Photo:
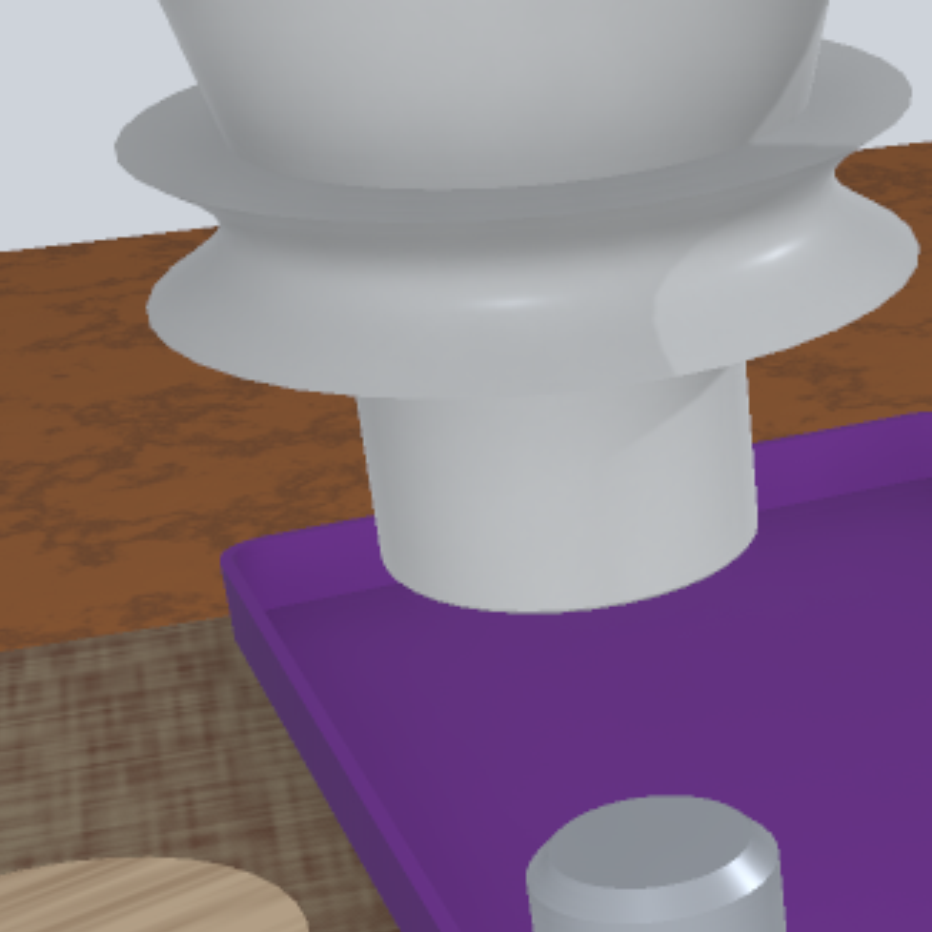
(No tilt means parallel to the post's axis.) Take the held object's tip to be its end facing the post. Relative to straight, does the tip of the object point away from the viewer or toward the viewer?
away
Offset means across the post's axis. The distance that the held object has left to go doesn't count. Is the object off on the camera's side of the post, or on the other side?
the other side
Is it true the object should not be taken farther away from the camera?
Yes
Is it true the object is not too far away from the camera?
No
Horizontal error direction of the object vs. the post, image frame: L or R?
L
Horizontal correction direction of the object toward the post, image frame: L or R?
R
